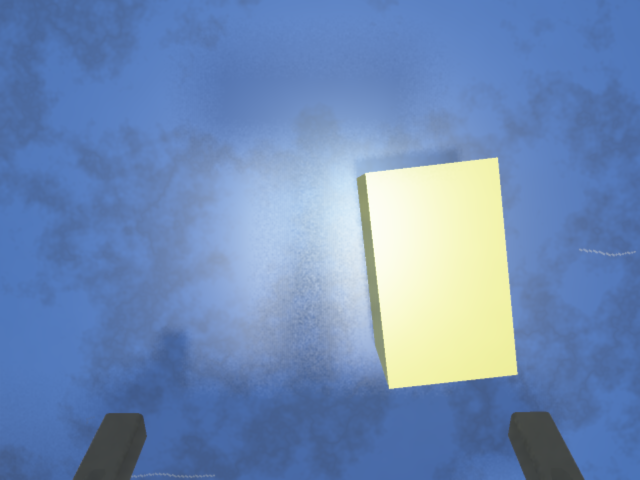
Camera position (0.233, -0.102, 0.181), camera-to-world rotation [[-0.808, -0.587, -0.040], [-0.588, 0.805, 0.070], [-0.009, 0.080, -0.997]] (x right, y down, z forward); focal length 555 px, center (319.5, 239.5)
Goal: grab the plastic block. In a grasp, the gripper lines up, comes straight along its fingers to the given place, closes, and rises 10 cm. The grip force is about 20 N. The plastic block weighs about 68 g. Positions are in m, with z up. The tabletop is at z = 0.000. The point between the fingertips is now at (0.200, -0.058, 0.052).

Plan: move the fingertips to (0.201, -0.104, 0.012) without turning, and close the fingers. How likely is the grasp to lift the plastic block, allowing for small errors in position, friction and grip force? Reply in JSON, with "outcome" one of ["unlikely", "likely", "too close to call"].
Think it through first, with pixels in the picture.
Open fingertips: (271, 253) and (556, 252)
Their height above the table: 0.012 m
Way in: clear.
The fingers overlap it by 0.032 m from their tips.
Width at the pads: 0.033 m
Once gripped, the pads press on it head-on.
Weight: about 68 g
Center of mass: (427, 265)
The pads can hold that.
Answer: {"outcome": "likely"}
